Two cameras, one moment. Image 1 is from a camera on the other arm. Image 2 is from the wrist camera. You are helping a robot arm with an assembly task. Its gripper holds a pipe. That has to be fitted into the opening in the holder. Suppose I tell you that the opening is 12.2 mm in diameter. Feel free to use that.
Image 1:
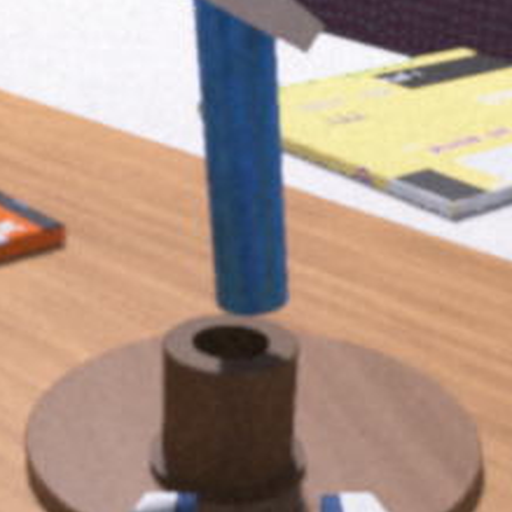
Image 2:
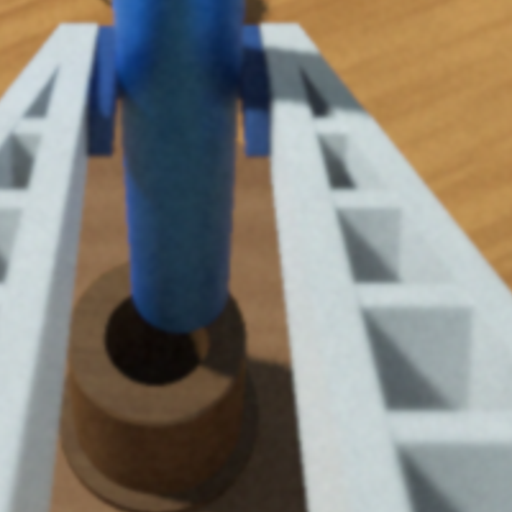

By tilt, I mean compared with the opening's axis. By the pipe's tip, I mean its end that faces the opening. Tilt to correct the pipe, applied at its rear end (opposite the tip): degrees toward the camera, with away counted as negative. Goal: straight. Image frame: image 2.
-6°

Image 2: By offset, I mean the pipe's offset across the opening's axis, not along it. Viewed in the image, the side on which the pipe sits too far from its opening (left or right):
Right

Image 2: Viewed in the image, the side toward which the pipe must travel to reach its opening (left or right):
Left

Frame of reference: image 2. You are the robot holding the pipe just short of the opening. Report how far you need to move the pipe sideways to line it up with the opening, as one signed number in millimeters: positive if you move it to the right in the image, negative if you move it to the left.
-2.8 mm

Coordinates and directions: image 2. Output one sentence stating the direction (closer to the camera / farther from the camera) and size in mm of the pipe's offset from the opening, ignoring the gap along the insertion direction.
The pipe is 2.1 mm farther from the camera.

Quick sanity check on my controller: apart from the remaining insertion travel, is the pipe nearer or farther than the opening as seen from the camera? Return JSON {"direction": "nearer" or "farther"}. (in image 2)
{"direction": "farther"}

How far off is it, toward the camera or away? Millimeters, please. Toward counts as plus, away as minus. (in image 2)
-2.1 mm
